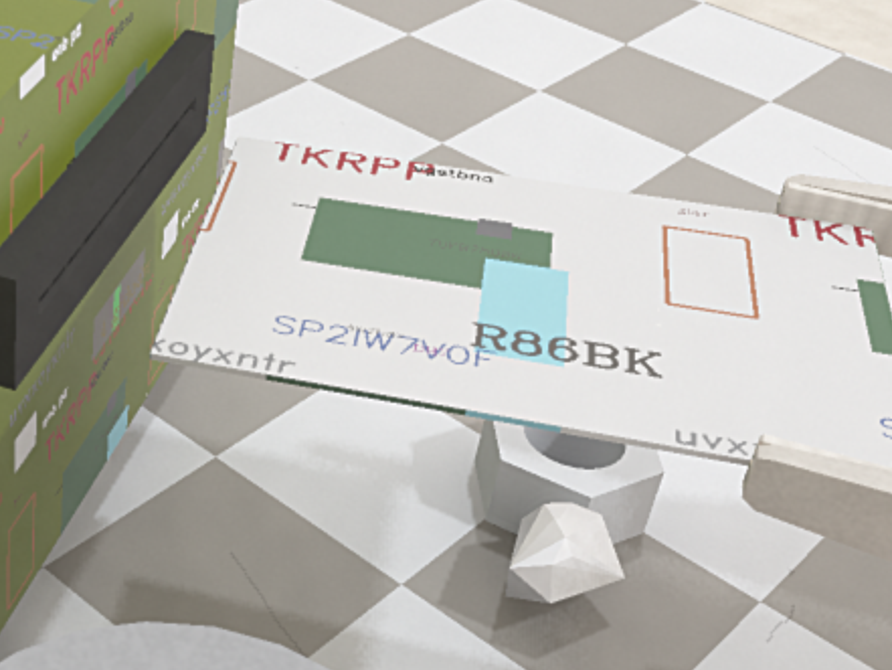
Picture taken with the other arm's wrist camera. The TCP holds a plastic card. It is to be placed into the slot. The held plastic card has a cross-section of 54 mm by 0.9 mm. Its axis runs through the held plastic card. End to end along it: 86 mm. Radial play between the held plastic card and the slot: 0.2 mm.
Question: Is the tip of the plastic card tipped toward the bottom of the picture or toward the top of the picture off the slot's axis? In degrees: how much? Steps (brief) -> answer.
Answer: Tip at (197, 236)
50 mm back along its center line: (590, 299)
If it were straight, that would be at (583, 335)
The difference has a component of 36.5 px toward the top of the picture
At about 8.14 px/mm, that's 36.5 / 8.14 = 4.5 mm
Its rear end leans asin(4.5 / 50) = 5° that way, so its tip points toward the bottom of the picture
Answer: down, 5°
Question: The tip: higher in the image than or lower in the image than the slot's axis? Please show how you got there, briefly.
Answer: Tip at (197, 236), slot at (125, 194)
Gap along the axis ≈ 10.5 mm
Pushed straight in, it lands at (123, 217)
Its miss has a component of 22.5 px toward the bottom of the picture
Scale that way ≈ 7.55 px/mm
Offset = 22.5 / 7.55 = 3.0 mm
Answer: lower
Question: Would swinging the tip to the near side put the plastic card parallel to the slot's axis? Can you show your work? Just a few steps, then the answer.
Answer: If it were straight, the plastic card would be seen about 76° from end-on
It's seen about 81° from end-on
Its rear end leans 81 - 76 = 5° to the far side, so its tip points to the near side
Answer: no
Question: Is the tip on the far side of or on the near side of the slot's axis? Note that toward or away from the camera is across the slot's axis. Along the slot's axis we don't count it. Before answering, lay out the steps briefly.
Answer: Tip at (197, 236), slot at (125, 194)
Gap along the axis ≈ 10.5 mm
Pushed straight in, it lands at (123, 217)
Its miss has a component of 3.9 px to the far side
Scale that way ≈ 2.15 px/mm
Offset = 3.9 / 2.15 = 1.8 mm
Answer: far side
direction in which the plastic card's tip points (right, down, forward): [-0.96, -0.17, 0.21]
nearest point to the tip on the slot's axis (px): (200, 213)
